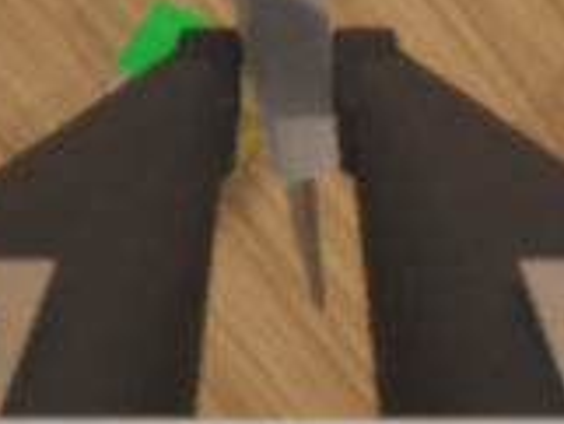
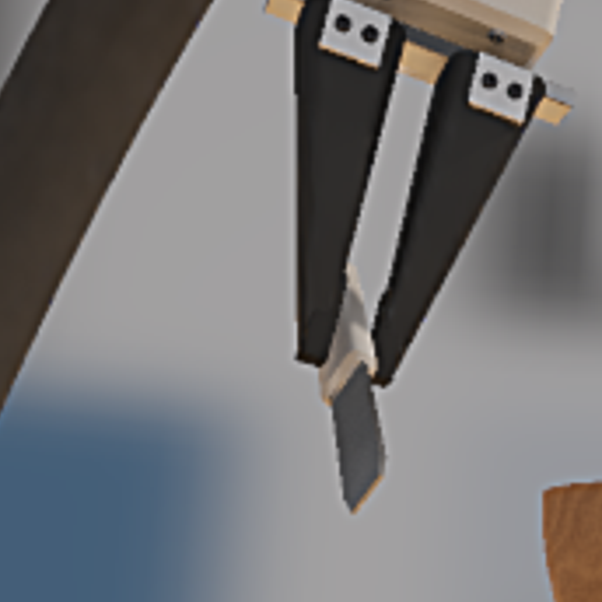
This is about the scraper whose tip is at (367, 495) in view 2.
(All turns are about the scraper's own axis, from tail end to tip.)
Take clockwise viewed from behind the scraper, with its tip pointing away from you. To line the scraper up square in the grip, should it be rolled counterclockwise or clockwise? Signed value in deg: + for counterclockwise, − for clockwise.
-15
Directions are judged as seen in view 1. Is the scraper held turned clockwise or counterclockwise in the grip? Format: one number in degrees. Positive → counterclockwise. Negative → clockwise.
15
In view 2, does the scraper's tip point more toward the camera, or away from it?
toward
